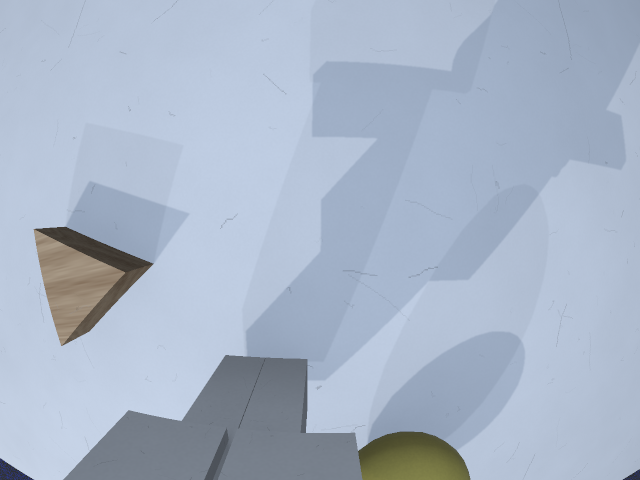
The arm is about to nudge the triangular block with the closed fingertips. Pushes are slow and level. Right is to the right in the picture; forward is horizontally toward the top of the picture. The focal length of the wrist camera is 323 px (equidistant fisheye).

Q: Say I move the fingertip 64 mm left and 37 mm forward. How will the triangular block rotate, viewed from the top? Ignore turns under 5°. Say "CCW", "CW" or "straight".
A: CCW
